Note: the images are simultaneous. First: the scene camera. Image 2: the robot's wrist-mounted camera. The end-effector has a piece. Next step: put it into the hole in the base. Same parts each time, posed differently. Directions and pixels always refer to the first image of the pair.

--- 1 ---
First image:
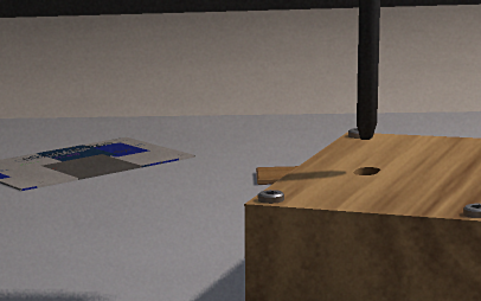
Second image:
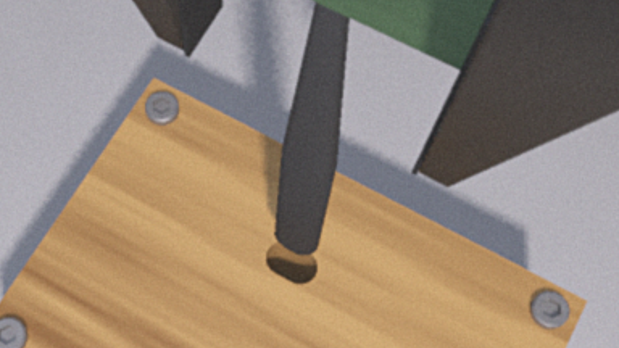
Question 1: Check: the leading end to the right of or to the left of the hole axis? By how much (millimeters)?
left, 0.3 mm
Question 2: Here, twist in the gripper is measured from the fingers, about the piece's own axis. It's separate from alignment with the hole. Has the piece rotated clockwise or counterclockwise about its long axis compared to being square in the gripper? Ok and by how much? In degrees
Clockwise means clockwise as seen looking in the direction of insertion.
0 degrees
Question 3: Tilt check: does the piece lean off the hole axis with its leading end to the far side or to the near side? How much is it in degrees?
0 degrees
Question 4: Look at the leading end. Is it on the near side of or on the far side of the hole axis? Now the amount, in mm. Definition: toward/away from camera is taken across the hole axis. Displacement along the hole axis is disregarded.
far side, 0.2 mm
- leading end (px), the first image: [366, 138]
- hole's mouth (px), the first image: [366, 171]
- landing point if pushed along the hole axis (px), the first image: [365, 171]

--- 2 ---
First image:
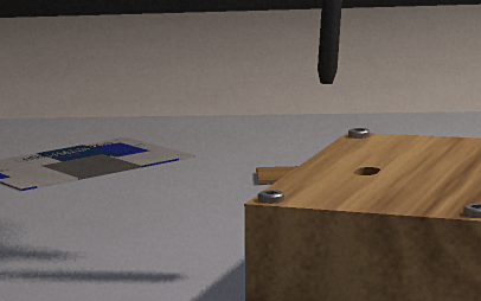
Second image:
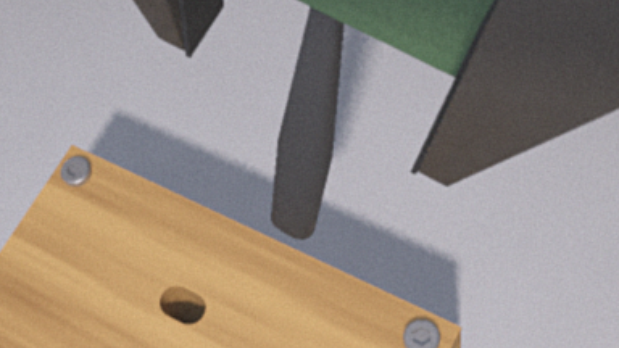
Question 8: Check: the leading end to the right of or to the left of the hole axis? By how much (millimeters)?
left, 12.1 mm
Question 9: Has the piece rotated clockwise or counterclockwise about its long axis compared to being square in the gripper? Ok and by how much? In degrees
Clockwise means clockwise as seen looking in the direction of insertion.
0 degrees
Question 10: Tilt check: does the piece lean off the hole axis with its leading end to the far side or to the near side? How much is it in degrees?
near side, 12 degrees
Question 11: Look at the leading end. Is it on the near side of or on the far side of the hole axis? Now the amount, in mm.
far side, 23.6 mm
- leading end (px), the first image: [326, 83]
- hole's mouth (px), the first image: [366, 171]
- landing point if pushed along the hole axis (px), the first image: [325, 153]
